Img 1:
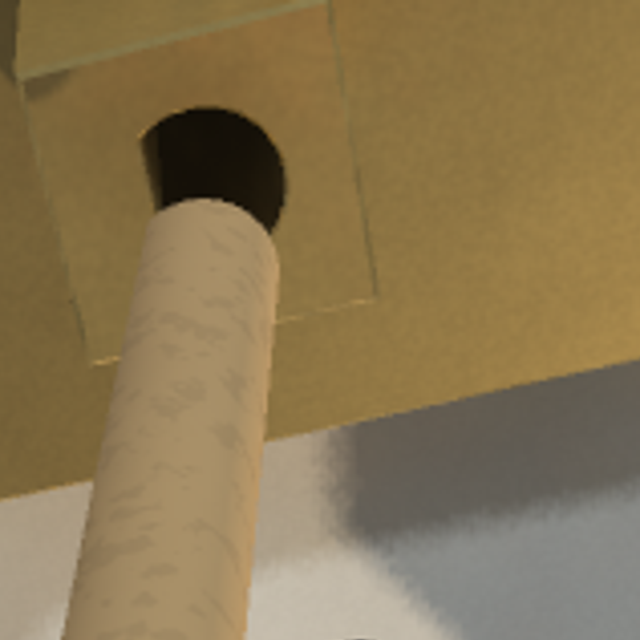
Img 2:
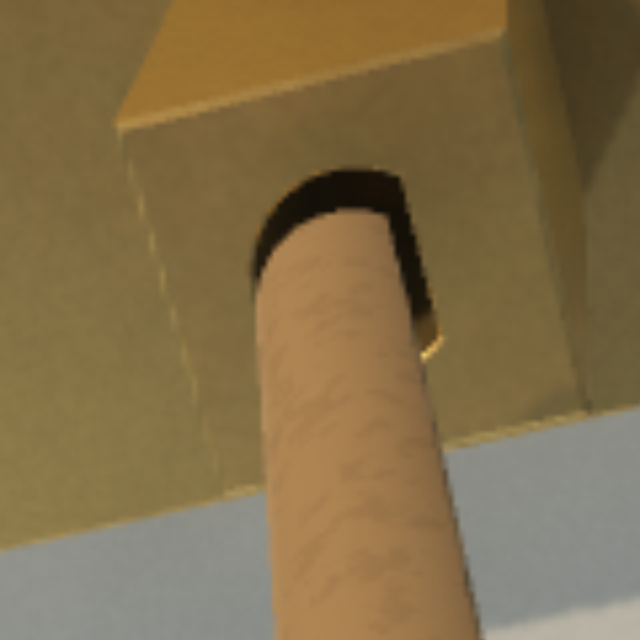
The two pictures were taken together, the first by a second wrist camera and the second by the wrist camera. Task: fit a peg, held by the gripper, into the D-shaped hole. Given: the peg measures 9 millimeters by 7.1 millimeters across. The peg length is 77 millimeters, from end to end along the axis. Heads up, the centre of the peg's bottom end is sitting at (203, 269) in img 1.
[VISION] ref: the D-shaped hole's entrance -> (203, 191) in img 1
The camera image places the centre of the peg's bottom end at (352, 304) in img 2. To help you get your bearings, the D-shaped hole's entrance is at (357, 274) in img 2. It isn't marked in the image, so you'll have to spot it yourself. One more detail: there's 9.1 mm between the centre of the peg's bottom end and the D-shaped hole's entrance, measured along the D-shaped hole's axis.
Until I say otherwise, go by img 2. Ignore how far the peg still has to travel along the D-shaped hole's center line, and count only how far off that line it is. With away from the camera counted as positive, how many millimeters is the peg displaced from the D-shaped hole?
-1 mm

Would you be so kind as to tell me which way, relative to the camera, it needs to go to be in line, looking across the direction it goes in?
Away from the camera

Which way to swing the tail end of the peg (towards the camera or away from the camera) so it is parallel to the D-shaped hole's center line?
Away

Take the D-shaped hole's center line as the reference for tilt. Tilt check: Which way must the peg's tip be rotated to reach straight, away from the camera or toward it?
The tip must be rotated 3° toward the camera.

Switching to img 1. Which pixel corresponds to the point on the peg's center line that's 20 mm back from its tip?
(180, 423)

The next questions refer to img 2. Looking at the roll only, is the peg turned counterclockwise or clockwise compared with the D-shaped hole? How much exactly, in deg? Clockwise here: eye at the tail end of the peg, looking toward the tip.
0 deg

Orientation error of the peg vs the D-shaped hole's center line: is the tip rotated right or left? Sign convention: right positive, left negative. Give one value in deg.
-5

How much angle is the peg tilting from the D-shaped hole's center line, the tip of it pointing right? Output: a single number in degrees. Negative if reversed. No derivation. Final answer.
-5

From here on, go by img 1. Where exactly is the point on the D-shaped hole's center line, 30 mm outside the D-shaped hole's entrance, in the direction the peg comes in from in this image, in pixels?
(226, 398)

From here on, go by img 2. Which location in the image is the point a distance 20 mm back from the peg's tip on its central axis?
(373, 443)

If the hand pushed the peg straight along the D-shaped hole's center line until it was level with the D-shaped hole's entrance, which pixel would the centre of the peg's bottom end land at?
(362, 247)

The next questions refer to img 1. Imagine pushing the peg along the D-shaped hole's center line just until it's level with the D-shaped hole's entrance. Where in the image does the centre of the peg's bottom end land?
(198, 212)

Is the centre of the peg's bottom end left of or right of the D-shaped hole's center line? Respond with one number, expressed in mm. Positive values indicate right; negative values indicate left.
0

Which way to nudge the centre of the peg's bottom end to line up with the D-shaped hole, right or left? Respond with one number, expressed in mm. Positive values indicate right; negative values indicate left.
0
